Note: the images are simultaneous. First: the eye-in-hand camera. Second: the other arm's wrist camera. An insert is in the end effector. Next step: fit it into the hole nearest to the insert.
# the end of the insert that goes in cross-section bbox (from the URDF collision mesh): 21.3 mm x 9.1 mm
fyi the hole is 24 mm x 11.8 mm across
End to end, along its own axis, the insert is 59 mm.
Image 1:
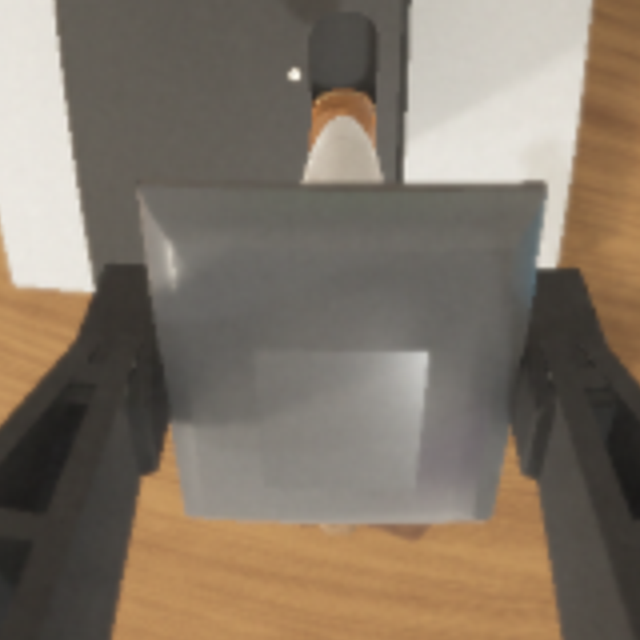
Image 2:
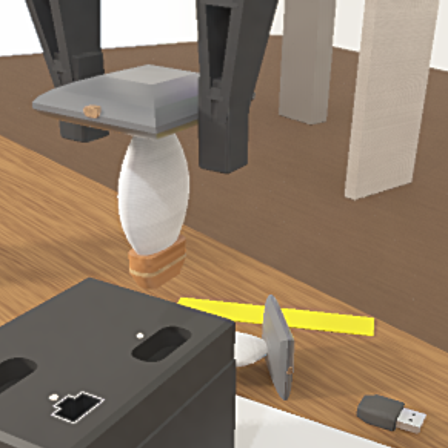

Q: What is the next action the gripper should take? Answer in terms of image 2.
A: It's lined up and straight, so guide it straight in.
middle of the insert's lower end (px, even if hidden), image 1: (343, 138)
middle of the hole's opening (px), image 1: (343, 74)
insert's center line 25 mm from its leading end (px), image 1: (342, 231)
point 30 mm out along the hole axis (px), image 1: (343, 159)
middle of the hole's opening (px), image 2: (162, 343)
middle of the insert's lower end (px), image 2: (159, 278)
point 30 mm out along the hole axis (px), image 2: (158, 259)
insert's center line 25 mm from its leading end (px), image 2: (155, 200)
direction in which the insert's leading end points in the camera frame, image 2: [-0.06, 0.84, 0.54]
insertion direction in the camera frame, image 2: [-0.06, 0.84, 0.54]
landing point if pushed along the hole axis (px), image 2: (162, 343)
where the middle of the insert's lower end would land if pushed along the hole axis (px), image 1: (343, 74)
